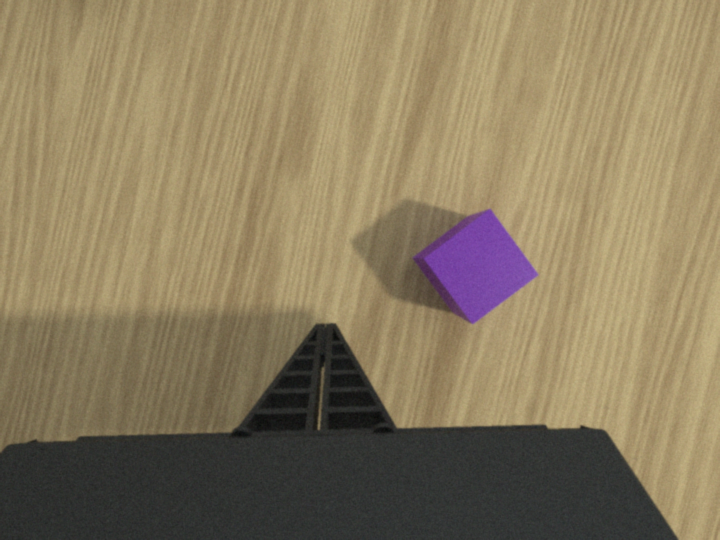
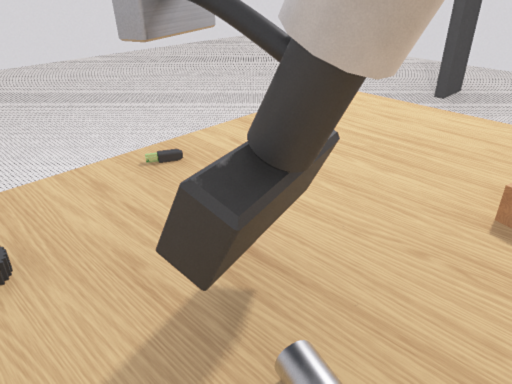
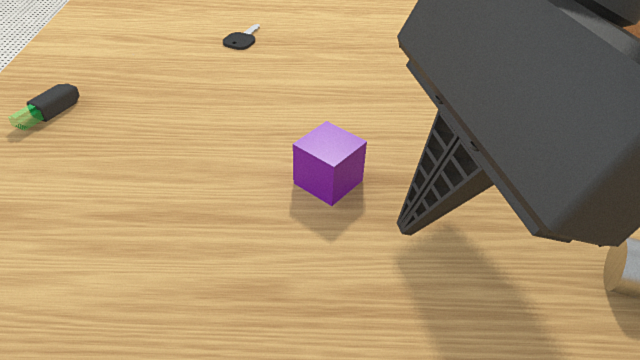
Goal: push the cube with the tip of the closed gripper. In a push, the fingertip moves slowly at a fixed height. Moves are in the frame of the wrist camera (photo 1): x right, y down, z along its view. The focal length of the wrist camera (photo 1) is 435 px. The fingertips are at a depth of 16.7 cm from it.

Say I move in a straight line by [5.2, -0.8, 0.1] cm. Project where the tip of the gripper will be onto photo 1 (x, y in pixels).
[462, 307]

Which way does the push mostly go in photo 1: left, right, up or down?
right

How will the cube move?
It slides, and turns counterclockwise by about 20° (seen from above).

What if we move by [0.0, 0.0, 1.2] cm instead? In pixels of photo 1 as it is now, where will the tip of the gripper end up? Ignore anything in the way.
[328, 325]

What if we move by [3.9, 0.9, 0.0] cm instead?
[428, 353]

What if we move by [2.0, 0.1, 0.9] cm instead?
[377, 328]
